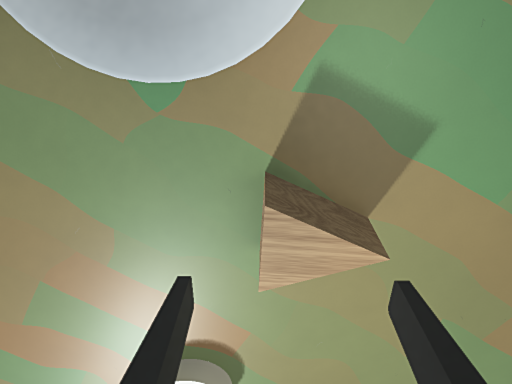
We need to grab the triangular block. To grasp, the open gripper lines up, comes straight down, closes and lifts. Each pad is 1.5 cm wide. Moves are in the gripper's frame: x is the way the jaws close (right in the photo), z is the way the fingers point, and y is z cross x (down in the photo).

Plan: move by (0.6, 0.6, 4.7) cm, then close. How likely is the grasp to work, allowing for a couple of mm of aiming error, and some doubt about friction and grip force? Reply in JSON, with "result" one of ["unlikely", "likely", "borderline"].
{"result": "unlikely"}

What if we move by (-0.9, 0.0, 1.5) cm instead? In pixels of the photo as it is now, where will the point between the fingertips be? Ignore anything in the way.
(265, 263)

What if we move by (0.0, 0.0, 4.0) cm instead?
(285, 229)
